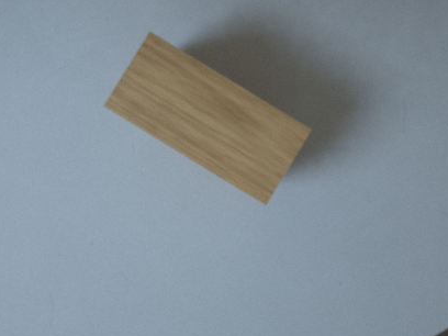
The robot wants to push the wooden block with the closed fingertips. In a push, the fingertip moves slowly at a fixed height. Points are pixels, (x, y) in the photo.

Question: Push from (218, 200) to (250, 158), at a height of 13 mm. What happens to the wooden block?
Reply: It slides, and turns counterclockwise by about 25° (seen from above).
